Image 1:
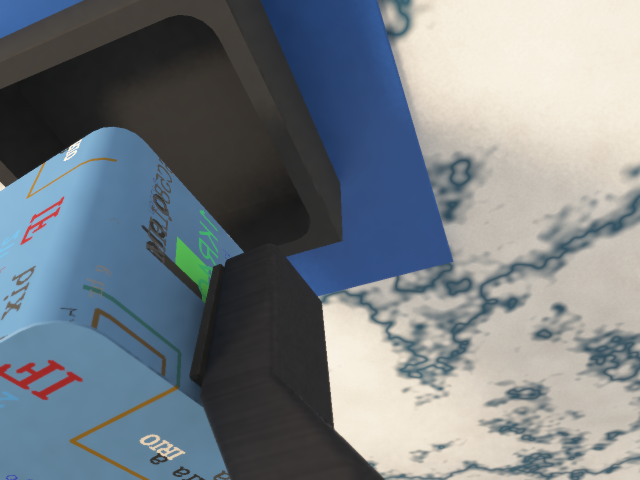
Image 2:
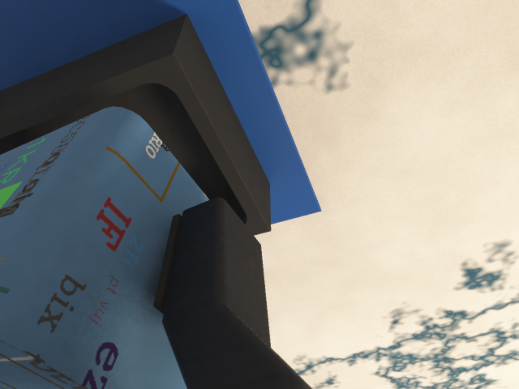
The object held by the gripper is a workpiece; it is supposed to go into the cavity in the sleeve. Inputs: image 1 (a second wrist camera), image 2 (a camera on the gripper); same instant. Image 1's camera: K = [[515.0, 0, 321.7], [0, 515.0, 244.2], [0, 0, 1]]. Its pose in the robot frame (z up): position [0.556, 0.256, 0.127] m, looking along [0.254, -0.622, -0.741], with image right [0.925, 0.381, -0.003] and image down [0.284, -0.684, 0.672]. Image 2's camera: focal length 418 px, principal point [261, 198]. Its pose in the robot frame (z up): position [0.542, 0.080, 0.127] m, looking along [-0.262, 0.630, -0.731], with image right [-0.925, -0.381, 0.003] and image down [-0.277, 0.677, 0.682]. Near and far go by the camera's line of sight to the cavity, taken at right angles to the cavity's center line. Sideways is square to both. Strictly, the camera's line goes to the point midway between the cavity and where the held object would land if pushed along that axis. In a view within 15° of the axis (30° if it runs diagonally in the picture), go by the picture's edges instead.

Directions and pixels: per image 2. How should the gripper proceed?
Tilt the workpiece's back end 8 deg right and 7 deg toward the camera, pivoting on its leading end. Twist it 7 deg clockwise, as seen from its back end. Shift the workpiece 12.0 mm away from the camera. Then slide it straight in.
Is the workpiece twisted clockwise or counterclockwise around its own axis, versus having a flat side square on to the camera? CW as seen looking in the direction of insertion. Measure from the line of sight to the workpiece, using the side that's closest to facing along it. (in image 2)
Clockwise
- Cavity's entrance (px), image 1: [153, 177]
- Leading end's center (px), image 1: [108, 291]
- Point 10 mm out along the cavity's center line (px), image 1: [141, 204]
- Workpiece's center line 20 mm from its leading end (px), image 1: [92, 368]
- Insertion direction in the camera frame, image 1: [0.00, -0.67, 0.74]
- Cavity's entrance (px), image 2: [130, 189]
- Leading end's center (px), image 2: [119, 226]
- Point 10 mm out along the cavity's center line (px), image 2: [122, 211]
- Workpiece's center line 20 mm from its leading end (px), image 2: [82, 295]
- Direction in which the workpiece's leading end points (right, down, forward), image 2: [0.17, -0.71, 0.68]
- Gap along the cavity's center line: 26.1 mm
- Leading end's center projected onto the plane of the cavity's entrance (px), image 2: [140, 162]
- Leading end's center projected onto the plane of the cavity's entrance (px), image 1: [140, 213]
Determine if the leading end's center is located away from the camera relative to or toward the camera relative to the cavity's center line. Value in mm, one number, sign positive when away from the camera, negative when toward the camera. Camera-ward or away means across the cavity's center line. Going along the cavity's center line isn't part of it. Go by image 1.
12.0
